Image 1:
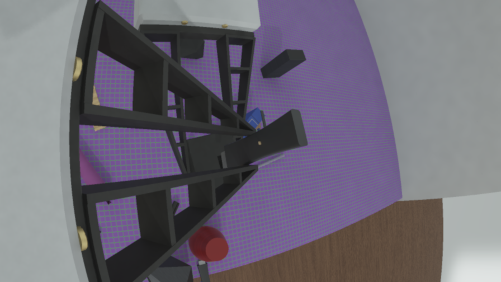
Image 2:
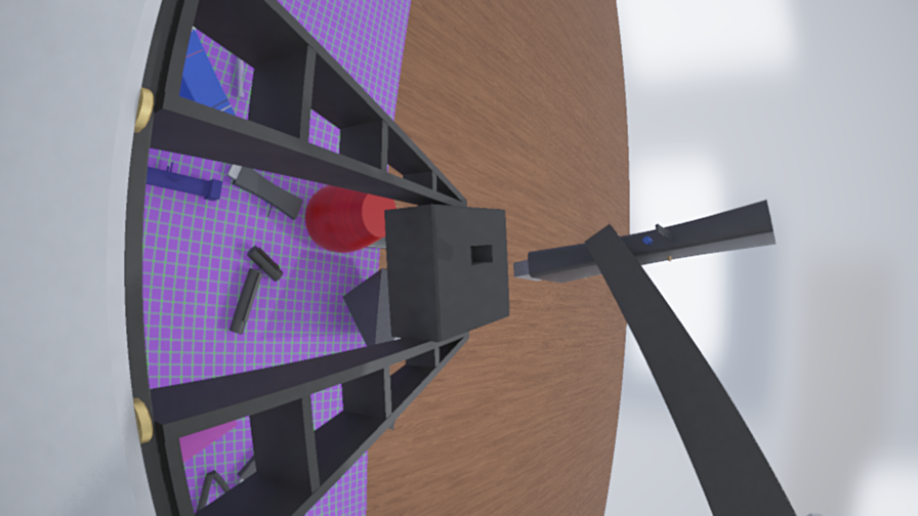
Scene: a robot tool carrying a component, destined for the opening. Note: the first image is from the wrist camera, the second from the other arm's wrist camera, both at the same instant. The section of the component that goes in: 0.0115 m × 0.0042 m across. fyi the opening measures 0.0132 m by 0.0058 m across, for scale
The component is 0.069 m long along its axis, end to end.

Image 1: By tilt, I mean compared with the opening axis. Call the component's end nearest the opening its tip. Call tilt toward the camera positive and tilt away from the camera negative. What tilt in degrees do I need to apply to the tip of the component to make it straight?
-8°
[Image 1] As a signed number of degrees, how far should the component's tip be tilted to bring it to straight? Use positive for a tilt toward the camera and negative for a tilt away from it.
-8°
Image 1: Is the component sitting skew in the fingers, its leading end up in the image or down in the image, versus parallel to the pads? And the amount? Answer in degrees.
Down, 13°
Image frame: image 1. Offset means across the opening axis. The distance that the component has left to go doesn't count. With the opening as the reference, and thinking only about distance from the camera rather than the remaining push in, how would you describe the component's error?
Closer to the camera than the target
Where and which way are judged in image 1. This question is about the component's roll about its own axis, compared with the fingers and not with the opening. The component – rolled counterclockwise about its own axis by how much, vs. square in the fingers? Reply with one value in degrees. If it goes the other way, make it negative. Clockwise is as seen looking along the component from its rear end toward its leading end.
-2
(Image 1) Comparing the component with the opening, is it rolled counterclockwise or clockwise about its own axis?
Clockwise
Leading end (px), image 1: (224, 161)
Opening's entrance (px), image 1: (222, 163)
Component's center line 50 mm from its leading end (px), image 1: (272, 139)
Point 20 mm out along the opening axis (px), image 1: (234, 161)
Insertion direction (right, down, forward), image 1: [-0.52, 0.14, 0.84]
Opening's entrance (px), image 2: (482, 254)
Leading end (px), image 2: (524, 272)
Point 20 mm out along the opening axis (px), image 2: (541, 253)
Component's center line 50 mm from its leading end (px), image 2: (694, 239)
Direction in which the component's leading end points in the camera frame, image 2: [-0.74, 0.17, 0.65]
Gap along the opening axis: 15 mm
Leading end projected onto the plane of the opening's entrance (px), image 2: (478, 272)
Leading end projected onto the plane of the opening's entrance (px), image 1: (215, 162)
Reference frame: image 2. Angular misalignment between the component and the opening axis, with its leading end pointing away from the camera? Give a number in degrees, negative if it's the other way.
8
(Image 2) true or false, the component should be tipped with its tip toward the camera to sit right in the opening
true
